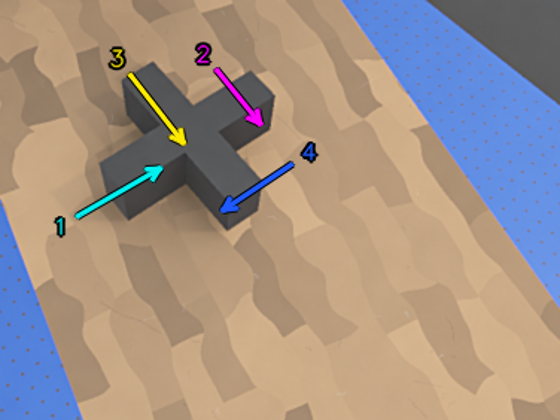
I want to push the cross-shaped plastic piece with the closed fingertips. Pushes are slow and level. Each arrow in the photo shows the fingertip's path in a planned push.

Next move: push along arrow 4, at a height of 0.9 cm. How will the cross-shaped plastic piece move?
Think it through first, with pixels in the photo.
The push goes from (291, 164) to (223, 209).
In the photo, it goes mostly left.
The center of mass is at (189, 145). Projected to the push's height, it's at (189, 152).
The push's line passes below the center of mass.
Pushing left, below the center of mass, turns it clockwise.
Answer: It slides, and turns clockwise by about 30° (seen from above).
